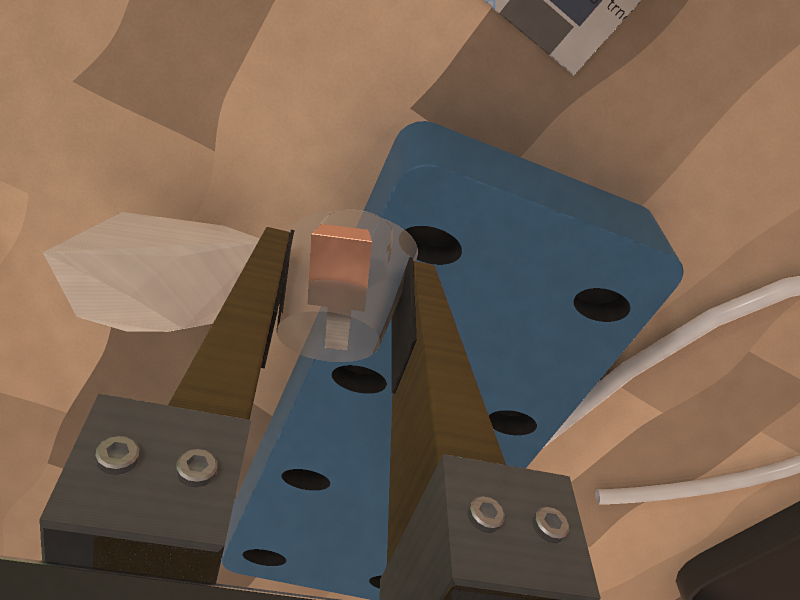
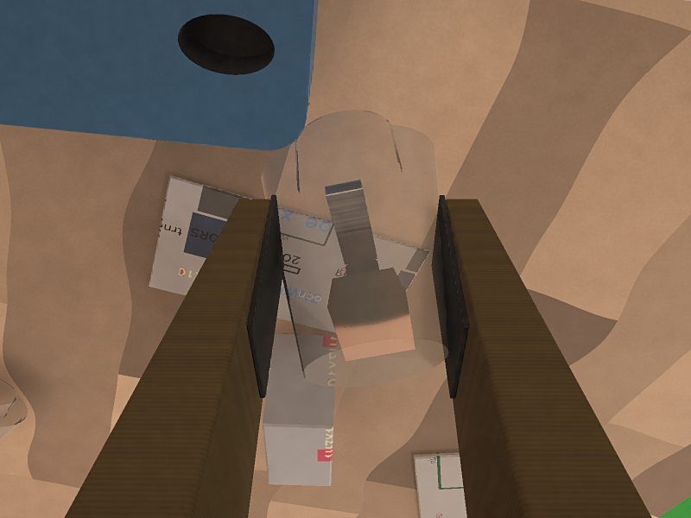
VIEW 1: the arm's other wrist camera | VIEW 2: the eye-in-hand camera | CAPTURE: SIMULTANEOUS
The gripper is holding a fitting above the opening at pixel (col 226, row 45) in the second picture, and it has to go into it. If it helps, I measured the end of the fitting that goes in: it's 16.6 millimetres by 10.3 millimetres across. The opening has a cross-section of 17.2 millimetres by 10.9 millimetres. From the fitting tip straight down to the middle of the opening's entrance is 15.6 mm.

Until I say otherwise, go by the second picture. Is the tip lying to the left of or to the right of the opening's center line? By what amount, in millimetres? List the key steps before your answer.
Tip at (343, 135), opening at (226, 45)
Gap along the axis ≈ 15.6 mm
Pushed straight in, it lands at (345, 93)
Its miss has a component of 126.1 px to the right
Scale that way ≈ 5.53 px/mm
Offset = 126.1 / 5.53 = 22.8 mm
Answer: Right, 22.8 mm
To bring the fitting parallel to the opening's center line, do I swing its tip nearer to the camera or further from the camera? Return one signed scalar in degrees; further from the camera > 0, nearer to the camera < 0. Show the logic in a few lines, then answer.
Tip at (343, 135)
30 mm back along its center line: (362, 271)
If it were straight, that would be at (339, 251)
The difference has a component of 15.9 px further from the camera
At about 5.78 px/mm, that's 15.9 / 5.78 = 2.8 mm
Its back end leans asin(2.8 / 30) = 5° that way, so its tip points nearer to the camera
Answer: 5
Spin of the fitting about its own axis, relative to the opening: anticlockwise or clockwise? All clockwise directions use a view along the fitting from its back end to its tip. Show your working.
Across its tip, its midline runs from (298, 144) to (388, 126)
Matched to the opening, that would run from (297, 133) to (388, 137)
So it's rolled about 16° anticlockwise
Answer: Anticlockwise
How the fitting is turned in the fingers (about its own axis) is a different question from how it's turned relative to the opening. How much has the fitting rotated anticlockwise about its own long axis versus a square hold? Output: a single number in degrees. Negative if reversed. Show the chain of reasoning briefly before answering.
Across its tip, its midline runs from (298, 144) to (388, 126)
Square in the fingers, that would run from (297, 138) to (389, 132)
So it's rolled about 9° anticlockwise
Answer: 9
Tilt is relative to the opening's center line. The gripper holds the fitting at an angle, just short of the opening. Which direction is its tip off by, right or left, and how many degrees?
Left, 8 degrees
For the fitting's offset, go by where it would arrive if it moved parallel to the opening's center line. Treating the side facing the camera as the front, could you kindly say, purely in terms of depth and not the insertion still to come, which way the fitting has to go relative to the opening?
Toward the front
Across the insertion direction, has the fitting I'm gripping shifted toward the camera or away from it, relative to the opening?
It has shifted away from the camera.
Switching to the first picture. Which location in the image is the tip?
(357, 230)
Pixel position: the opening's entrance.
(430, 245)
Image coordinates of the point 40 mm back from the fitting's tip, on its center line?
(332, 323)
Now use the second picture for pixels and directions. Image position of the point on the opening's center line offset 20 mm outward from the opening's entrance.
(204, 96)
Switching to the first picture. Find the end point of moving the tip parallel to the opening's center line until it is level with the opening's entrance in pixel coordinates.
(359, 195)
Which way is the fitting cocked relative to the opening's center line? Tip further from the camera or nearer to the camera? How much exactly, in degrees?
Further, 9°
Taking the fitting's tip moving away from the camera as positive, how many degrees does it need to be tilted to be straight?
-9°
